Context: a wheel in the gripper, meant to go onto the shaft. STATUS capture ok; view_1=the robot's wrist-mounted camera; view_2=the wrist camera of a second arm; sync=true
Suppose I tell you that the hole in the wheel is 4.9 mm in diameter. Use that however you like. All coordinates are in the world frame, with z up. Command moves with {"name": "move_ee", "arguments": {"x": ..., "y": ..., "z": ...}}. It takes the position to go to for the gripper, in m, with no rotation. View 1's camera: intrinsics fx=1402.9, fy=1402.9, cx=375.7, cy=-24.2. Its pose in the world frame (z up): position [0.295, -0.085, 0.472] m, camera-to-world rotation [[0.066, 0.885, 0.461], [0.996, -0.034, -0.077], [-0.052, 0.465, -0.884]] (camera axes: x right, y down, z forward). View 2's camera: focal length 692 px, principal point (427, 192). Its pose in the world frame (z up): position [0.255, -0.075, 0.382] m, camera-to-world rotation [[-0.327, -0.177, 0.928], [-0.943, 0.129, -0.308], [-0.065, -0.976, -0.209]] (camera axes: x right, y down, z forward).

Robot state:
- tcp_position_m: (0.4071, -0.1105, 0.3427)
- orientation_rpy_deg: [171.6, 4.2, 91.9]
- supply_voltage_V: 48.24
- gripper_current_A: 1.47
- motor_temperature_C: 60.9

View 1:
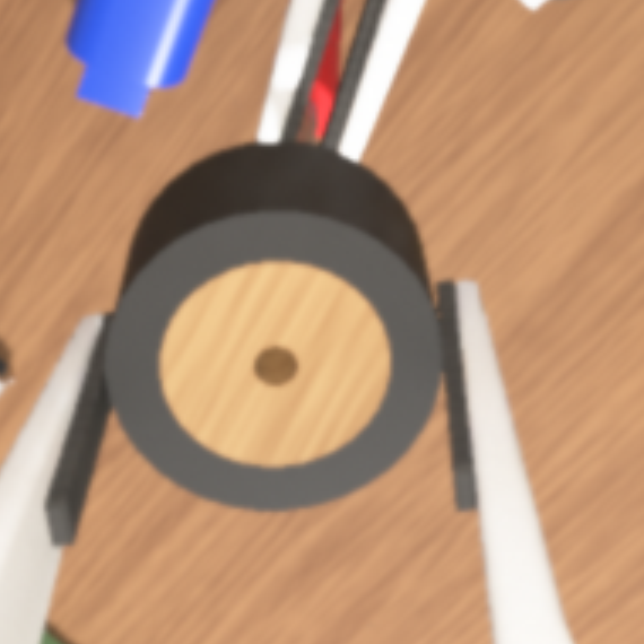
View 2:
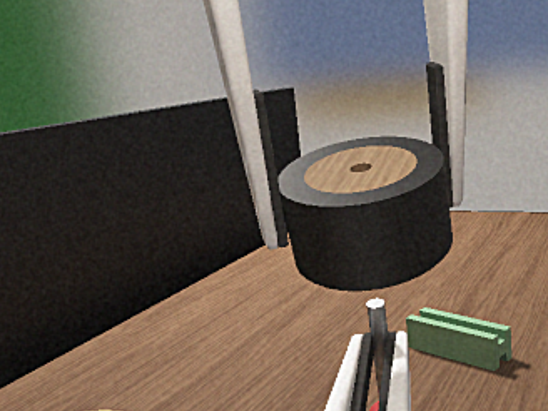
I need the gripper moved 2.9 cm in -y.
{"name": "move_ee", "arguments": {"x": 0.4071, "y": -0.1395, "z": 0.3427}}

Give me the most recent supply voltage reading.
48.24 V

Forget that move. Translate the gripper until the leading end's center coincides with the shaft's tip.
{"name": "move_ee", "arguments": {"x": 0.4069, "y": -0.1096, "z": 0.3294}}
